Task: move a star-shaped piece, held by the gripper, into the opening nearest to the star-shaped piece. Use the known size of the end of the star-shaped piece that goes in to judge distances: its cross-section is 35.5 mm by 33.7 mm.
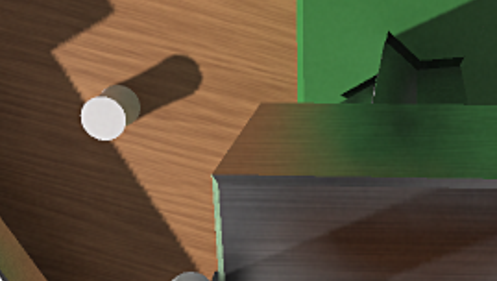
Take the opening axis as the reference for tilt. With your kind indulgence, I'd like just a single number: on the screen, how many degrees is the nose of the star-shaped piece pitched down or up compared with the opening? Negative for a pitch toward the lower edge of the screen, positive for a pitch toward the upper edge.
+1.9°

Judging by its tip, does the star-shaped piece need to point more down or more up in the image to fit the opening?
down

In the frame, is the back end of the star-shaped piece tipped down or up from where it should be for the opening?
down

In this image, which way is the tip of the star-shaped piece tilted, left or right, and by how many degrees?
Right, 3.1 degrees

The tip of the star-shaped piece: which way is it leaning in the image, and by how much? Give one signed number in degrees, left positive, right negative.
-3.1°

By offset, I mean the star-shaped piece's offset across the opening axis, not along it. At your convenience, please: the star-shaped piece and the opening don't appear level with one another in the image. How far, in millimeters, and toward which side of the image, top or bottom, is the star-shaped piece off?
Toward the bottom, 2.2 mm

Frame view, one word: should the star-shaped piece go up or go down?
up

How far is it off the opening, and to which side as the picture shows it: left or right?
0.8 mm to the left
